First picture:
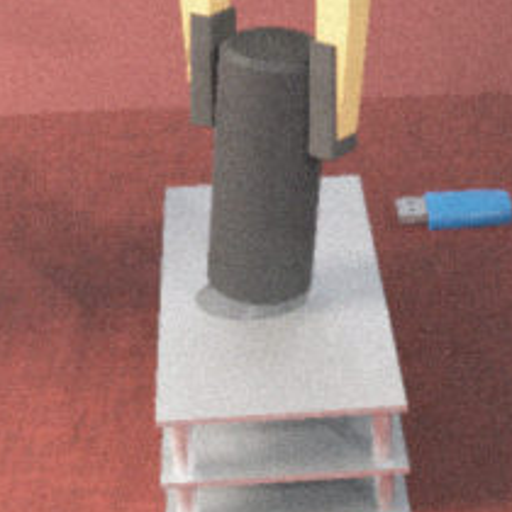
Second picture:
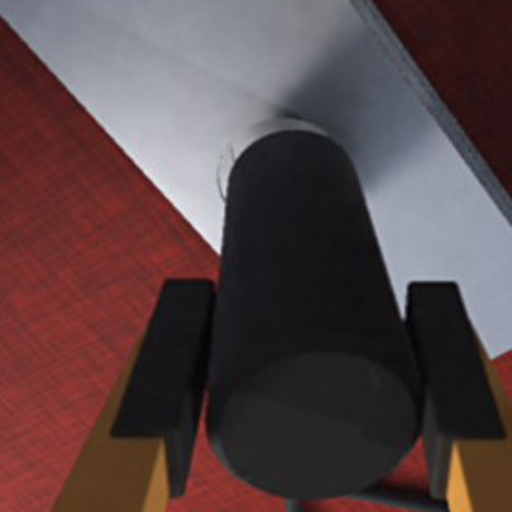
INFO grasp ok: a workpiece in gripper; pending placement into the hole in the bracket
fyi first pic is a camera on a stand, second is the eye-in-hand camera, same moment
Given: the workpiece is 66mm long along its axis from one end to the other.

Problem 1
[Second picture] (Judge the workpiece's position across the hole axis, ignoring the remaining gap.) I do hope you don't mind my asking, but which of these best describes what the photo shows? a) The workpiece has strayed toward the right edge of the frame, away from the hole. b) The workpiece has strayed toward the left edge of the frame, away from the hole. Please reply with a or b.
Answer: a
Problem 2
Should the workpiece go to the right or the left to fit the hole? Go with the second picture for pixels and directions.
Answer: It should go to the left.
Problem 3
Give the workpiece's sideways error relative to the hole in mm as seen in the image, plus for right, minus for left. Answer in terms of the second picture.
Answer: +1.7 mm
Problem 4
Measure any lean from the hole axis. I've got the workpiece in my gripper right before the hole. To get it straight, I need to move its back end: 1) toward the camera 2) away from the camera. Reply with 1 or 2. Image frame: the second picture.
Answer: 2
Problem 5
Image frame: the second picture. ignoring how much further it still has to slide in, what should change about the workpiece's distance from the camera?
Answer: make it farther
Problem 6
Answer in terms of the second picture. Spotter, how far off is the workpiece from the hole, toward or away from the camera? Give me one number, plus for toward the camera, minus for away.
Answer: +1.2 mm
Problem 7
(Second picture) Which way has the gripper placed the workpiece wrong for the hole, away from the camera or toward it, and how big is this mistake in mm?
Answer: Toward the camera, 1.2 mm.
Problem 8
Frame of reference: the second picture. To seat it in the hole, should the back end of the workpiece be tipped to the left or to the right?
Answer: left
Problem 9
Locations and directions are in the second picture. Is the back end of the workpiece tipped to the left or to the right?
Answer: right
